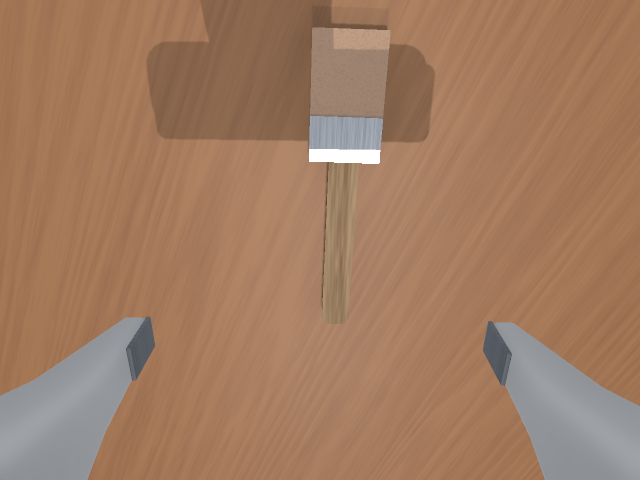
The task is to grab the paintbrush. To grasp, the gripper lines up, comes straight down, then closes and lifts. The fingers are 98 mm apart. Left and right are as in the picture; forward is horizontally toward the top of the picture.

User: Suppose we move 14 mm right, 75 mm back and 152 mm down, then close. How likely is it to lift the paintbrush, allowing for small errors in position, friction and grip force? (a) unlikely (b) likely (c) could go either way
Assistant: c
